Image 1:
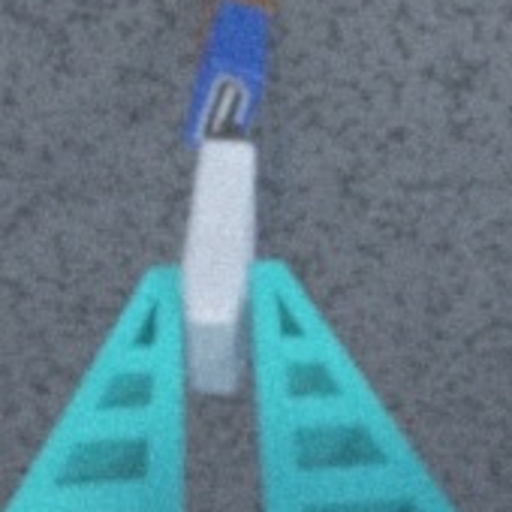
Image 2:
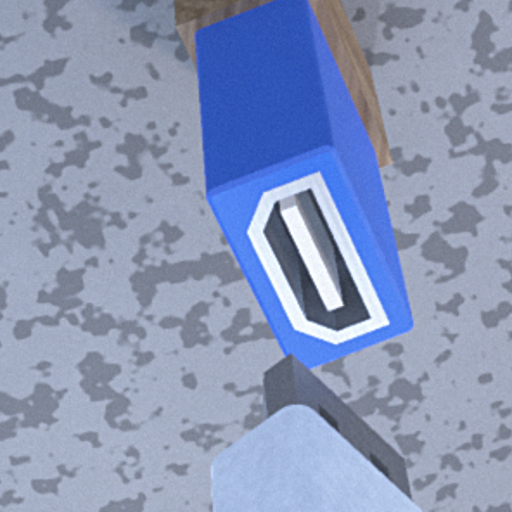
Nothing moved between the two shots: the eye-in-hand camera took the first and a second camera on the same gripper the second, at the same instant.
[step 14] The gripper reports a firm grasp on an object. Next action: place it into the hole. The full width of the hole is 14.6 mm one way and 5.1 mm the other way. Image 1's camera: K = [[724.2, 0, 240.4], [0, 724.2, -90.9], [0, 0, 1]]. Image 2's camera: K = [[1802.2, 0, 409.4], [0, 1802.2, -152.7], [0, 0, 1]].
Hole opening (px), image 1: (223, 111)
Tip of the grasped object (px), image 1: (232, 149)
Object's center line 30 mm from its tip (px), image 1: (217, 295)
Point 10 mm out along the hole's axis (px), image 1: (219, 145)
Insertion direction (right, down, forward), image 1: [0.05, -0.36, 0.93]
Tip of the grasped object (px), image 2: (325, 420)
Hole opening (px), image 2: (313, 265)
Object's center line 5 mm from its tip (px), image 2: (331, 466)
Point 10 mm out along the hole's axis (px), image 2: (325, 344)
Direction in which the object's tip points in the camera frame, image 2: [-0.13, -0.38, 0.91]
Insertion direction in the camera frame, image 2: [-0.14, -0.41, 0.90]
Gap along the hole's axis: 14.4 mm
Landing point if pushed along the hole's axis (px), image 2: (308, 302)
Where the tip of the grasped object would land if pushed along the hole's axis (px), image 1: (236, 101)
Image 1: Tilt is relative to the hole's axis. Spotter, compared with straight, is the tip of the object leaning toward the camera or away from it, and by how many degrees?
Toward the camera, 2°
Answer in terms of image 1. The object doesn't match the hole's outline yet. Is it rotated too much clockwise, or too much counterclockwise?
It's rotated too much counterclockwise.
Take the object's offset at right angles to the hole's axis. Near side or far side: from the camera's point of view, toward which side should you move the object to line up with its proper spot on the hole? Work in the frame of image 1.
Far side
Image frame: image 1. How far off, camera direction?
2.9 mm too close to the camera.
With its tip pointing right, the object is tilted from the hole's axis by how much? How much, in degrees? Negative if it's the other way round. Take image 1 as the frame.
0
